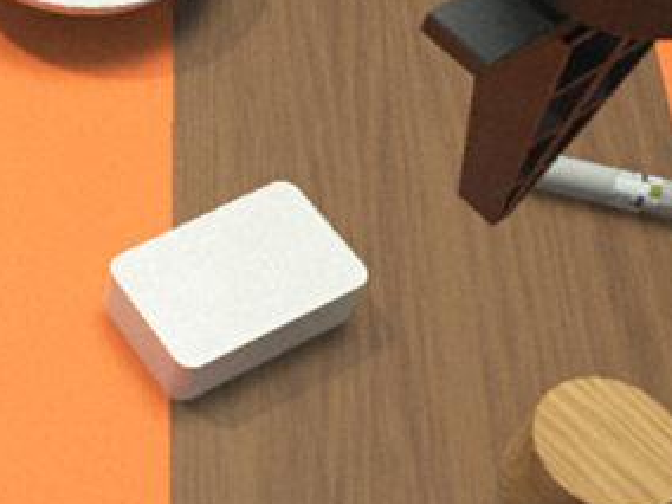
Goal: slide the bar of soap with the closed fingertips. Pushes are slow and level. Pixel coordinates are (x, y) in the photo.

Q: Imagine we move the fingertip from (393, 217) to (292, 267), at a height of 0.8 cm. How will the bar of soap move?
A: It slides along with almost no turn.
